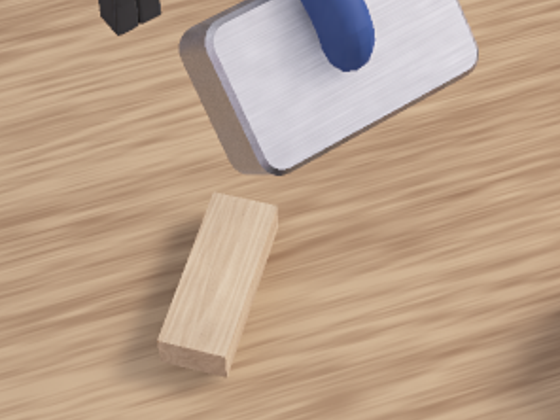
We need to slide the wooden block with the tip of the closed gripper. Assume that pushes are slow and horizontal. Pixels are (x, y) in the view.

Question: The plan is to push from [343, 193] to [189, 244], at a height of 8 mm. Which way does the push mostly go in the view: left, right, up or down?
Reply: left

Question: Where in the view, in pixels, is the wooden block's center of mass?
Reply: [220, 282]

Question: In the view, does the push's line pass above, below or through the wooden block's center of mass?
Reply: Above it

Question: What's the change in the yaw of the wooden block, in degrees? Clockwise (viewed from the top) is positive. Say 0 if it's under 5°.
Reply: -40
